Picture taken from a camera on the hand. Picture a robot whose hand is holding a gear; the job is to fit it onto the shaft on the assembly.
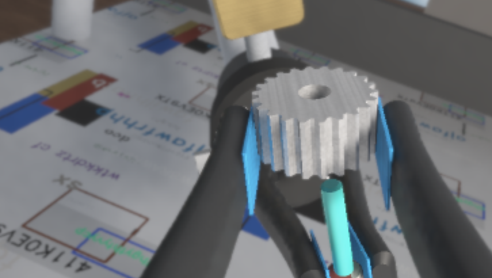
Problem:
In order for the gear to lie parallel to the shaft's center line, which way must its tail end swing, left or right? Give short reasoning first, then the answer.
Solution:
Leading end at [316, 144]
10 mm back along its center line: [315, 107]
If it were straight, that would be at [311, 107]
The difference has a component of 4.2 px right
At about 4.34 px/mm, that's 4.2 / 4.34 = 1.0 mm
Its tail end leans asin(1.0 / 10) = 6° that way, so its leading end points left
Answer: left
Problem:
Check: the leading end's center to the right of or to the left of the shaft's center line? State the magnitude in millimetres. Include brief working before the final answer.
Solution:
Leading end at [316, 144], shaft at [330, 183]
Gap along the axis ≈ 11.9 mm
Pushed straight on, it lands at [323, 184]
Its miss has a component of 7.5 px left
Scale that way ≈ 3.99 px/mm
Offset = 7.5 / 3.99 = 1.9 mm
Answer: left, 1.9 mm
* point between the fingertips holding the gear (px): [316, 127]
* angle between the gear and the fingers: 90°
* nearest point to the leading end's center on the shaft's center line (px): [324, 143]
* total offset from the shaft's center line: 1.9 mm
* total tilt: 6°
